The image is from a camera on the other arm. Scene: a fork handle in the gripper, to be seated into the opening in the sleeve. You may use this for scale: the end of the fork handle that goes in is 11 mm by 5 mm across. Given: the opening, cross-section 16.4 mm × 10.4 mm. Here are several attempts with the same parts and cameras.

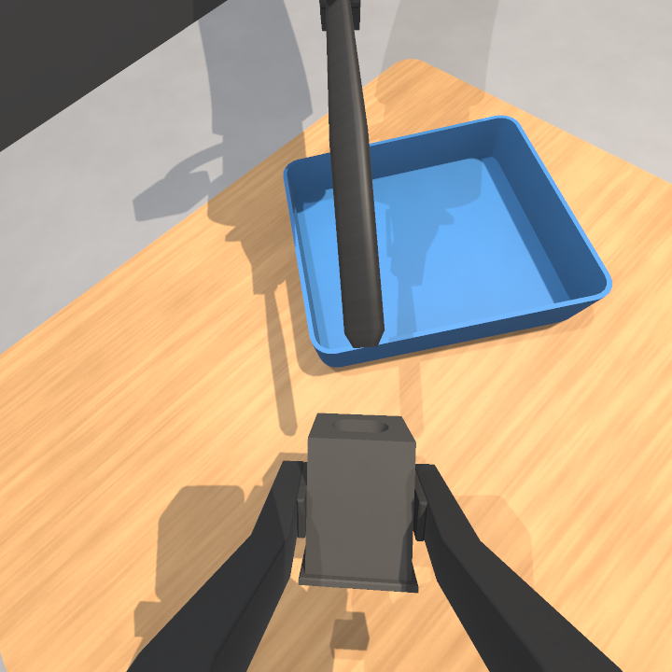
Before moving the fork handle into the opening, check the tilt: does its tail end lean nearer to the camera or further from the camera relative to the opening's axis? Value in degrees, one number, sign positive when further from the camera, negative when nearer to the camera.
4
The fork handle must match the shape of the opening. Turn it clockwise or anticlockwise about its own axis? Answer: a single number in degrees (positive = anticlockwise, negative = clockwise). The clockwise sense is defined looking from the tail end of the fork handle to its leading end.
28
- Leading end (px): [365, 347]

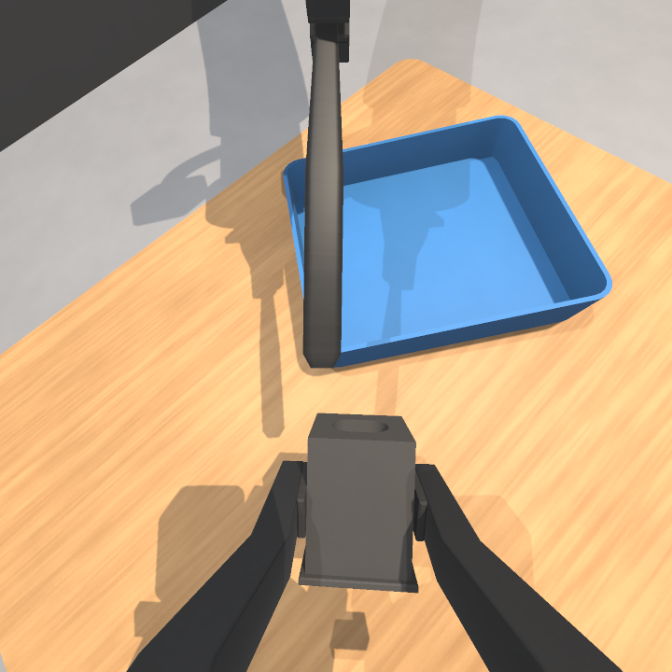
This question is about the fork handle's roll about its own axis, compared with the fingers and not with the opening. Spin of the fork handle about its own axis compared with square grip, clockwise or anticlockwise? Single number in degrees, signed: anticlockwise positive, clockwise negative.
8
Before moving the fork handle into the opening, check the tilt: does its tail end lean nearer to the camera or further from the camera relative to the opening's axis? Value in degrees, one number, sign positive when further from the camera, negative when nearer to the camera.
2
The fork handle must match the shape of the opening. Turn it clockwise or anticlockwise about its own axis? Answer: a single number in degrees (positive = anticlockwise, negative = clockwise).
-10
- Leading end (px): [321, 367]

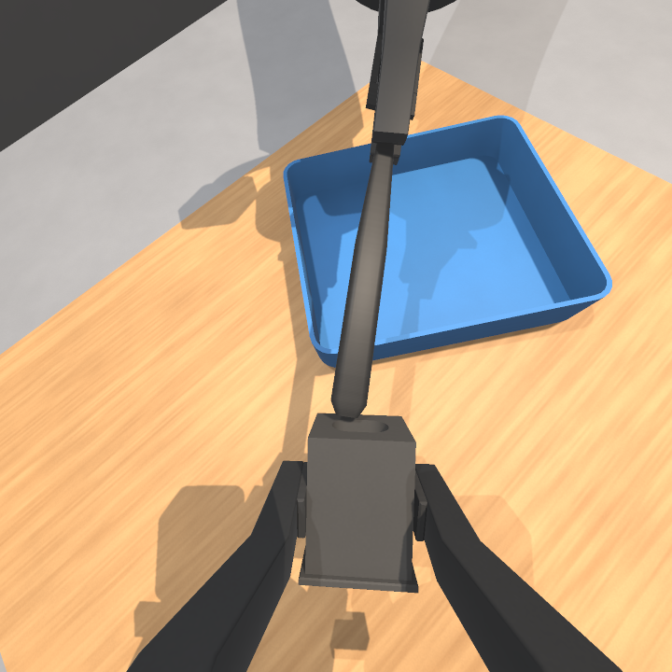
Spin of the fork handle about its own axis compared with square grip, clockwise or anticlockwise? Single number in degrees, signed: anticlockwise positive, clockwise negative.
7
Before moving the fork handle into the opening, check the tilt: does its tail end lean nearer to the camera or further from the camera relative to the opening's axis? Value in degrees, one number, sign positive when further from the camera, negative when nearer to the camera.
14
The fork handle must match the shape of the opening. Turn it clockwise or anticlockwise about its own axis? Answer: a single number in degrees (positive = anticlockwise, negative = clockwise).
-9
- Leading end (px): [346, 416]

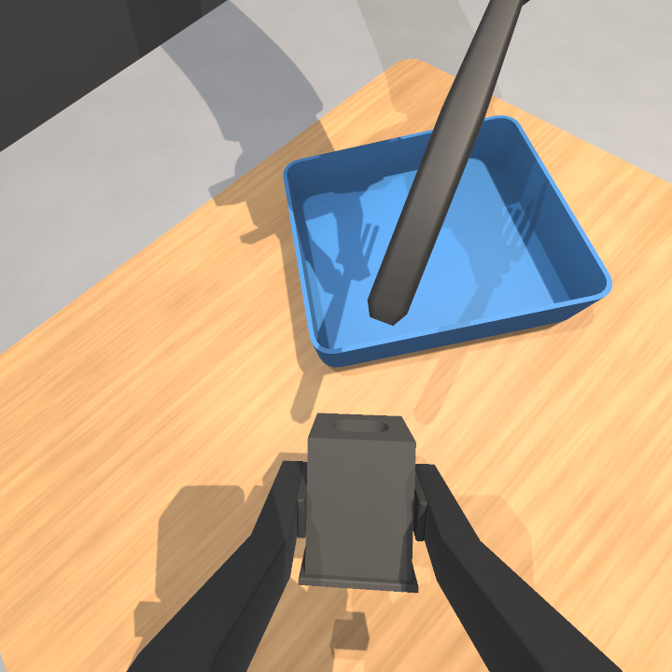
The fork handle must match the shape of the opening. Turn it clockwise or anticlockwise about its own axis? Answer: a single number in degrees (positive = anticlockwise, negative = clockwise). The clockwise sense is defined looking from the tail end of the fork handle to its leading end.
7
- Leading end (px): [381, 321]
